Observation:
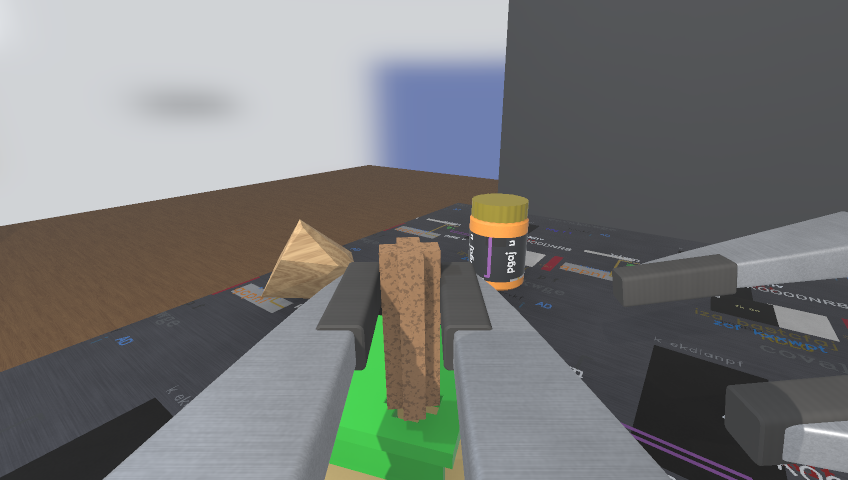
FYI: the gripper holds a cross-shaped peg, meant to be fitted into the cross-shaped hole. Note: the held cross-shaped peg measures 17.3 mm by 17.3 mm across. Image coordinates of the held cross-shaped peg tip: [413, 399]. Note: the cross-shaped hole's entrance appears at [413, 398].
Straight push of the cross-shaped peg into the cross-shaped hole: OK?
No. Turn the cross-shaped peg 22° clockwise, as seen from its top. Shift the cross-shaped peg 9.3 mm to the far side. Then slide it straight in.

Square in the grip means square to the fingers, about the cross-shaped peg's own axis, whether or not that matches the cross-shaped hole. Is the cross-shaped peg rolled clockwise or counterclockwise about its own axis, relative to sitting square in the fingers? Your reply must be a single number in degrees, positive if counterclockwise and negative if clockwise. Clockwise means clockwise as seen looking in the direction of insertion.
+6
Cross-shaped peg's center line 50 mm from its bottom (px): [409, 264]
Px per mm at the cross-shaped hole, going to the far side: 2.0
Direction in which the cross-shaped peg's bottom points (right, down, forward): [0.01, 0.94, 0.34]
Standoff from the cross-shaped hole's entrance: 8.1 mm
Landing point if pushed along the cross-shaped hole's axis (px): [413, 418]
